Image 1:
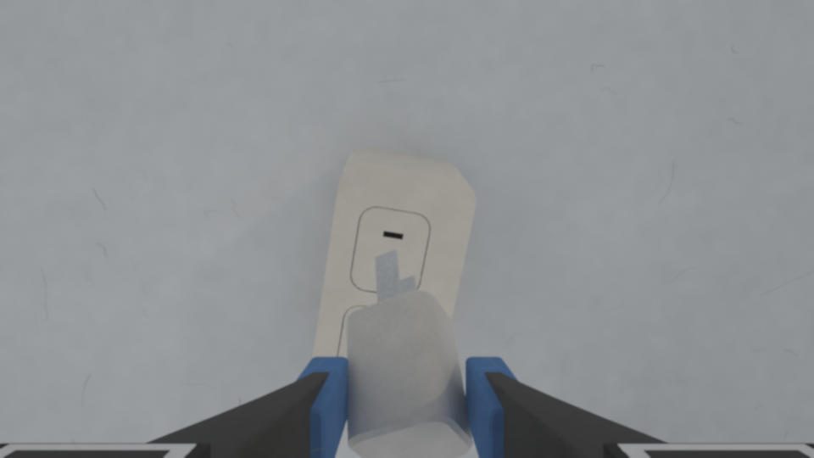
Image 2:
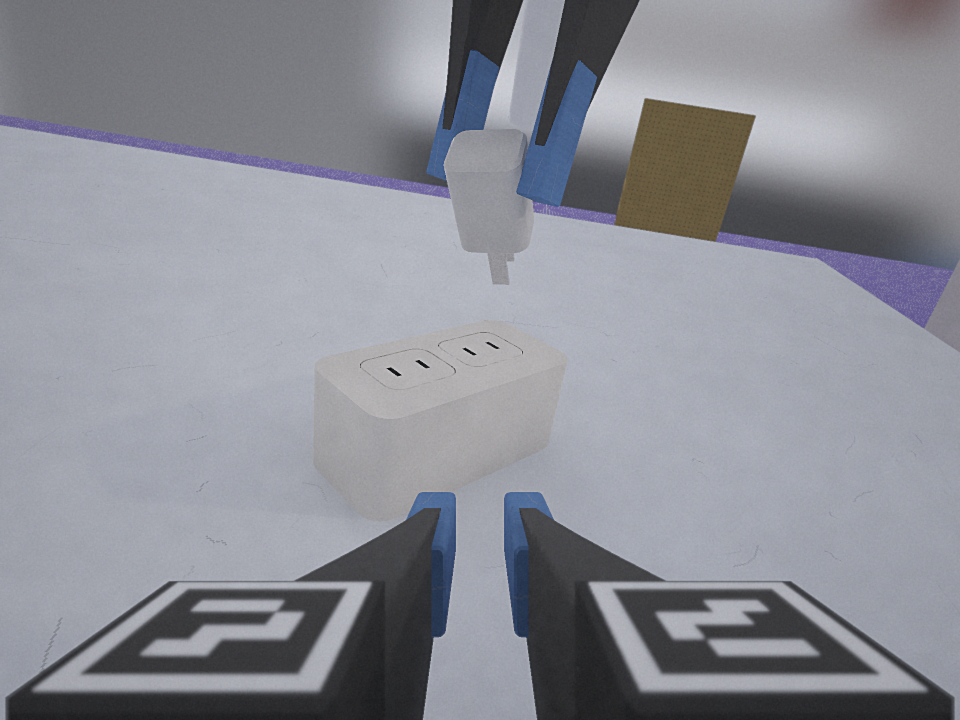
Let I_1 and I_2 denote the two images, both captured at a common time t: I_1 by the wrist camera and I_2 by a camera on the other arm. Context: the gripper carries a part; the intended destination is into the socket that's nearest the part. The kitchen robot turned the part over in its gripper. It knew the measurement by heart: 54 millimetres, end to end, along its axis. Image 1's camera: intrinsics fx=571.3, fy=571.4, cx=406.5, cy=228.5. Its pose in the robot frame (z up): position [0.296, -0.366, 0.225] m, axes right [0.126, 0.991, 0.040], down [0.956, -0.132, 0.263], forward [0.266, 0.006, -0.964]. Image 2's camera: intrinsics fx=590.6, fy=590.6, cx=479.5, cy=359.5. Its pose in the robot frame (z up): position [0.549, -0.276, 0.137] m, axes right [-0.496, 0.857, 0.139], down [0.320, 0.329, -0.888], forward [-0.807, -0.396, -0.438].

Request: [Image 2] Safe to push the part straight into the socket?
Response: No. Swing the part's rear end 13 deg right and 27 deg away from the camera, pivoting on its tip. Turn it 36 deg clockwise, as seen from its rear end. Shift the part 4.2 mm left and 4.2 mm towards the camera. Then slide it straight in.
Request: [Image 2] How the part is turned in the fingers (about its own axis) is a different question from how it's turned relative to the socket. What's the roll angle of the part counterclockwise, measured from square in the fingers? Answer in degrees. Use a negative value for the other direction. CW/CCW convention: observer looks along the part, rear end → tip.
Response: 25
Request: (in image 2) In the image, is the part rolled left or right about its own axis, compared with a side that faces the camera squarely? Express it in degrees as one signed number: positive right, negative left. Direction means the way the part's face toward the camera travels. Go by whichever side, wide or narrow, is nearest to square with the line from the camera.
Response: -15
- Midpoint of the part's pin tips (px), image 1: [395, 266]
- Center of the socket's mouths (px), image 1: [390, 252]
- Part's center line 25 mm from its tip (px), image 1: [402, 340]
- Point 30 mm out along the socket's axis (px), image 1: [391, 283]
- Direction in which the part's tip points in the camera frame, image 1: [-0.08, -0.71, 0.70]
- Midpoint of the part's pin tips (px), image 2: [504, 272]
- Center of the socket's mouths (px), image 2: [481, 348]
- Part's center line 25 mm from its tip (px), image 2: [496, 220]
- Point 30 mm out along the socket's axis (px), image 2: [492, 277]
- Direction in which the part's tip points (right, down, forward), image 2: [0.14, 0.61, 0.78]
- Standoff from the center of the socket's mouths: 31.6 mm
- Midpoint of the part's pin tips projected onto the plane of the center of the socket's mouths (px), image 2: [491, 345]
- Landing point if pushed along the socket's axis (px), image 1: [393, 236]
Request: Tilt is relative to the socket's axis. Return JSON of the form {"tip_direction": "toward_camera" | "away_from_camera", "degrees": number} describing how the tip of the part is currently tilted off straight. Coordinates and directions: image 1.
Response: {"tip_direction": "toward_camera", "degrees": 30}
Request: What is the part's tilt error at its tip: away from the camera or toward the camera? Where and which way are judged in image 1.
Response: The tip is off by 30° toward the camera.
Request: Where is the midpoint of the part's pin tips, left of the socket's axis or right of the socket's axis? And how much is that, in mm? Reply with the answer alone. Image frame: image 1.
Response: 1.5 mm right
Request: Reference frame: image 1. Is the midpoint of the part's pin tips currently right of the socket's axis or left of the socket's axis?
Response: Right
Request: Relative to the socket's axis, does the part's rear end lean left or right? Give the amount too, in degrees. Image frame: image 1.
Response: 1 deg right
